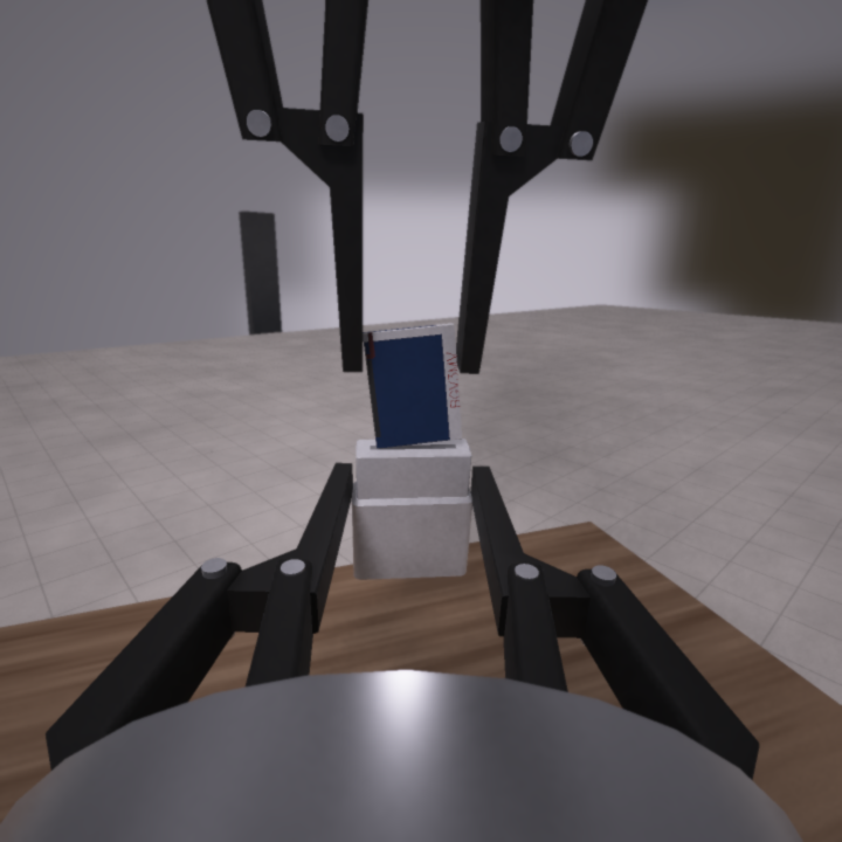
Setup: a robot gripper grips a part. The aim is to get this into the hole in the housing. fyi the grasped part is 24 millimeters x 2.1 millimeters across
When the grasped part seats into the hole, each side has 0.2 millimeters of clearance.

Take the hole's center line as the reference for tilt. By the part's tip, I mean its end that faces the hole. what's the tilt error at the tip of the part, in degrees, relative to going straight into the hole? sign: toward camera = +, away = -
+8.1°
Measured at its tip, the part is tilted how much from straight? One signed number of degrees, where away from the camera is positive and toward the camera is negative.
-8.1°
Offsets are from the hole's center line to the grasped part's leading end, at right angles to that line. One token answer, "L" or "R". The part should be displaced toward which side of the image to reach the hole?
L
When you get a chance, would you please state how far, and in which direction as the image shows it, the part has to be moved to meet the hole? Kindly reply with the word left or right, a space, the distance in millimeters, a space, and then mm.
left 2 mm
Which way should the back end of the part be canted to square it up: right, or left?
It should be canted right.
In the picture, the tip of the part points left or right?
right
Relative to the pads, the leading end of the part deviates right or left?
right
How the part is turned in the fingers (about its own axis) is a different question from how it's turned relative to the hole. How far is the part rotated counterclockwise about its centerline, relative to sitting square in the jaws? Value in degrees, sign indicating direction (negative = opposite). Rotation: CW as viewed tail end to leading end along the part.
-0.6
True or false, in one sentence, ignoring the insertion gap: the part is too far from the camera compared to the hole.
False, it is not too far from the camera.
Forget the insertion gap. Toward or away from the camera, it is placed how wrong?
Too much toward the camera
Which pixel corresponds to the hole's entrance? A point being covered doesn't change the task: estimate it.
[413, 447]
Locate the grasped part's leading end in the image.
[419, 442]
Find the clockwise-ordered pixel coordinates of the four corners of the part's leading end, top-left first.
[376, 446], [461, 436], [462, 439], [376, 449]
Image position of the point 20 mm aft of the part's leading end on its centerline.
[412, 372]
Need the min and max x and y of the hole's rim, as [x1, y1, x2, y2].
[369, 444, 456, 449]
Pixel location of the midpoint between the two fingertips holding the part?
[410, 365]
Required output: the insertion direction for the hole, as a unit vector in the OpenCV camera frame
[-0.04, 0.90, 0.43]
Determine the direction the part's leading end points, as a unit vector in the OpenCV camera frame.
[0.09, 0.95, 0.30]
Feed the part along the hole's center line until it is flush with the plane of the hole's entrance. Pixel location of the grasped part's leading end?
[419, 449]
